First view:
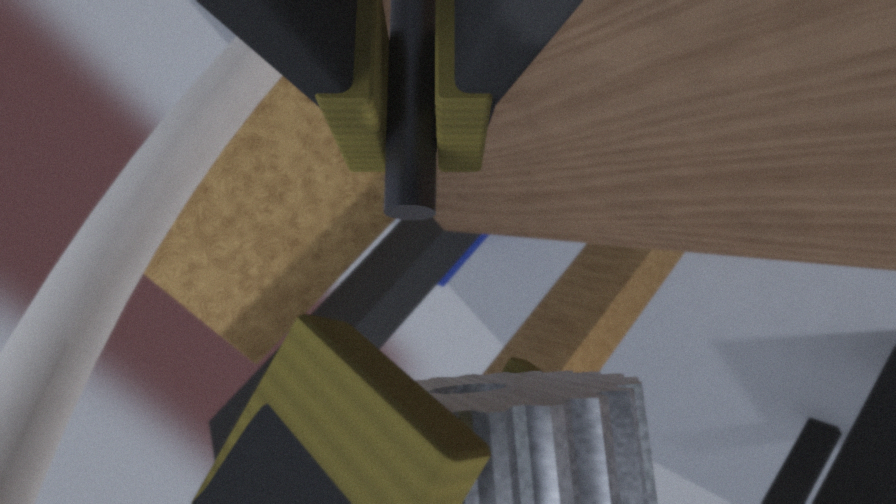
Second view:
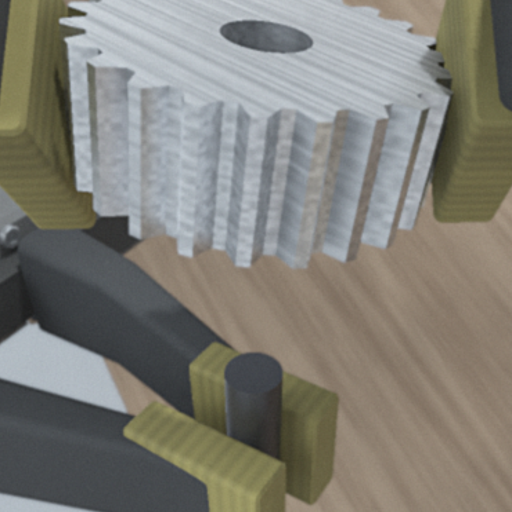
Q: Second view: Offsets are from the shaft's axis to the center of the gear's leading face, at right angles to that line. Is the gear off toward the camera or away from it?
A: away
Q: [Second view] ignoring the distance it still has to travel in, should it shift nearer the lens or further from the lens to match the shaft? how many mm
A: nearer the lens, 11.3 mm
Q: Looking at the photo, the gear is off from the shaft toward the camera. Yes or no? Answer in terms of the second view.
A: No
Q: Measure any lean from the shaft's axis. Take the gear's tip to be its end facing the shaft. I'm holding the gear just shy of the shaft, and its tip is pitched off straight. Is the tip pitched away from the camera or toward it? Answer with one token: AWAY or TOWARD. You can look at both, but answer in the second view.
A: TOWARD
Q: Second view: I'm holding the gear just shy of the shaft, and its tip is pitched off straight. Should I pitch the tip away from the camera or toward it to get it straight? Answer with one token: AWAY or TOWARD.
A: AWAY
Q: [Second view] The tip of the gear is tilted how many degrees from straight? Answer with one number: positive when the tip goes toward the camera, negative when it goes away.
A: +2°
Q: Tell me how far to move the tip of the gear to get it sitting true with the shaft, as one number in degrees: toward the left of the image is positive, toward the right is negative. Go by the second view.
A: -6°
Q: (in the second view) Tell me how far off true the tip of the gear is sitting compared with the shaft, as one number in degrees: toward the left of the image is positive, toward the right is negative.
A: 6°
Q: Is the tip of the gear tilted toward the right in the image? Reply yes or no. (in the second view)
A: no
